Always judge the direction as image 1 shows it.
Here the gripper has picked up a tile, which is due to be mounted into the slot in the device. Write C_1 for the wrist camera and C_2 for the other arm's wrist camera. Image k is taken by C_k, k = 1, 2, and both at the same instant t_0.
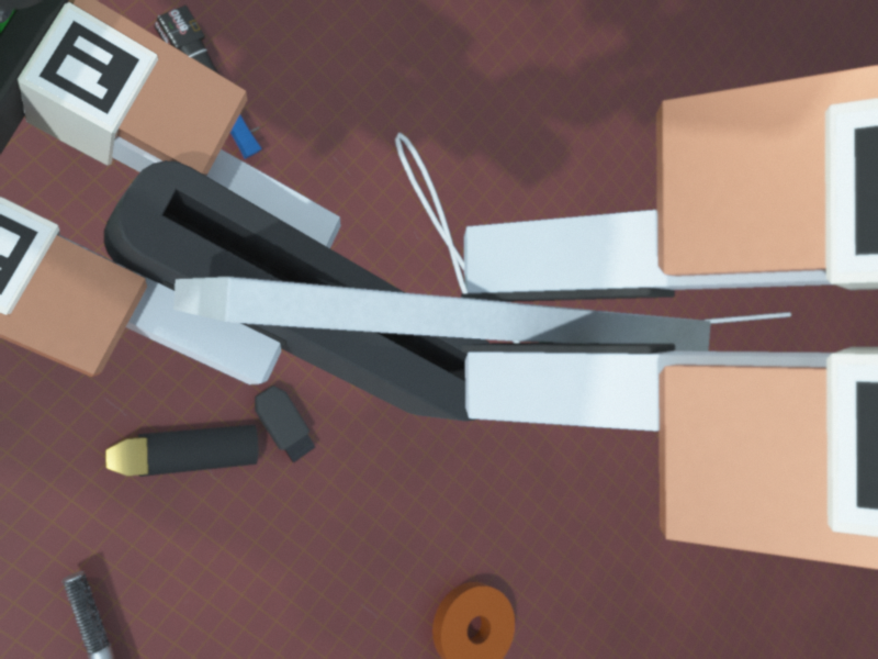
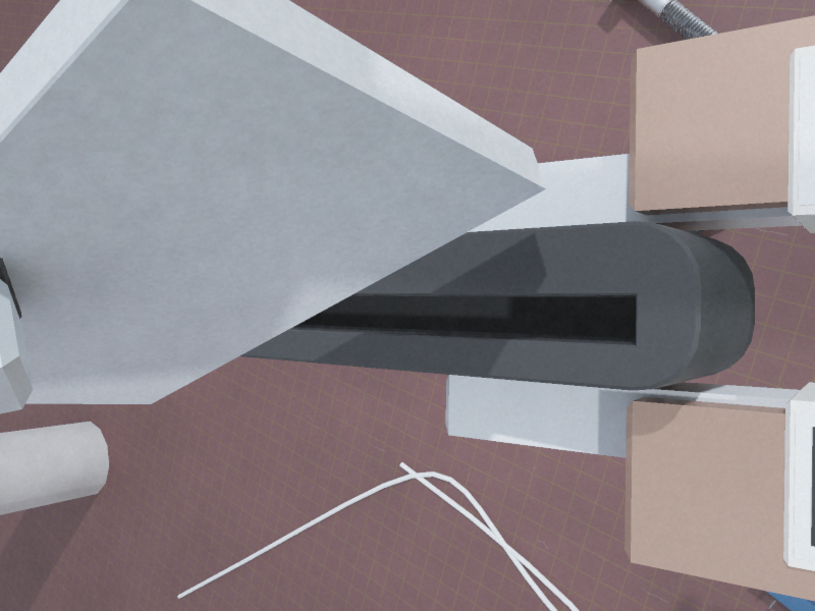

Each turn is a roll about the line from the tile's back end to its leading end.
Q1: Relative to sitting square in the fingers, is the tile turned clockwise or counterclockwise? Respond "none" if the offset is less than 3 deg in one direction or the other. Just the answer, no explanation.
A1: clockwise
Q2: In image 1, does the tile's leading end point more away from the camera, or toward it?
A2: away
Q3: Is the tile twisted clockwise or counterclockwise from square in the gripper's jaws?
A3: clockwise
